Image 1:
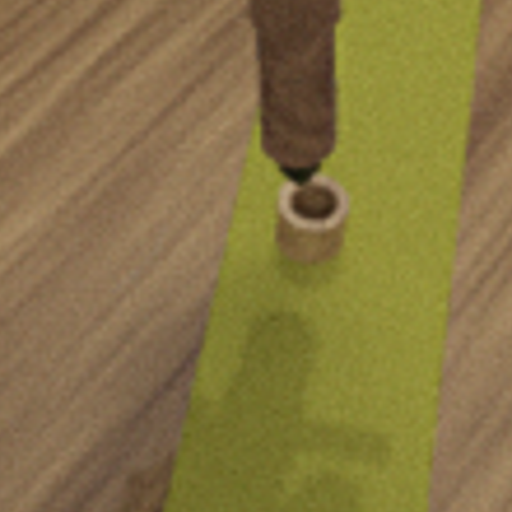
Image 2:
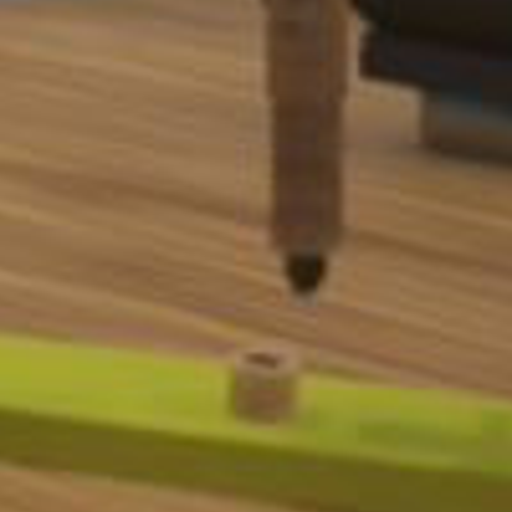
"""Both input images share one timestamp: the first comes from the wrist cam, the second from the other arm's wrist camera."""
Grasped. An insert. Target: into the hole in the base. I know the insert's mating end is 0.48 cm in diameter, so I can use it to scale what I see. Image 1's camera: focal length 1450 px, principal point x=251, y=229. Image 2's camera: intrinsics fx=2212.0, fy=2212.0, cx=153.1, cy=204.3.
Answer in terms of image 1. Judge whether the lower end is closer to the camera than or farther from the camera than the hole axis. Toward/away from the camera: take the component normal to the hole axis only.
closer

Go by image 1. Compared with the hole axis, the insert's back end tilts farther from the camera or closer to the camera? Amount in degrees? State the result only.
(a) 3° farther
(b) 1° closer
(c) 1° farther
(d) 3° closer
a

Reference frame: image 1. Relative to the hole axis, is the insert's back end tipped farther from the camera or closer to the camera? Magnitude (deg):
farther, 3°

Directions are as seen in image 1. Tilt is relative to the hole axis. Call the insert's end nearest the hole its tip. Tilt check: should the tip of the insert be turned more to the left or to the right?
left

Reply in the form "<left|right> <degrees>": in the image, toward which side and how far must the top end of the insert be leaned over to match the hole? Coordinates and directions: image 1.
right 6

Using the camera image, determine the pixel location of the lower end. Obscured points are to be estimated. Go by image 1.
x=299, y=175

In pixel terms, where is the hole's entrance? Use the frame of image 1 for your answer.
x=314, y=201

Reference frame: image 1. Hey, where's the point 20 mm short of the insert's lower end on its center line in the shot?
x=295, y=33

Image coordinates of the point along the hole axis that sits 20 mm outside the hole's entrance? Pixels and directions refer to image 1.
x=330, y=80

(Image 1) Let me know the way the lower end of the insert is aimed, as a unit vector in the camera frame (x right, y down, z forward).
[0.04, 0.66, 0.75]

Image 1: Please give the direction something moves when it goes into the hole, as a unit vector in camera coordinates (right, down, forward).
[-0.05, 0.61, 0.79]

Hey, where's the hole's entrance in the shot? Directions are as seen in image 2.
x=265, y=359

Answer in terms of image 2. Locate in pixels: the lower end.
x=305, y=290

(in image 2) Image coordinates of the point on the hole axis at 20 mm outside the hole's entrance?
x=277, y=188

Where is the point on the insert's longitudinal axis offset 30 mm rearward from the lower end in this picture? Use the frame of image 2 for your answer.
x=307, y=27

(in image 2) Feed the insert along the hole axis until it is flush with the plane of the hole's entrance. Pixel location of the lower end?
x=299, y=368

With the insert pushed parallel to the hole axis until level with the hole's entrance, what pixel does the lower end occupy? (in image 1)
x=293, y=228
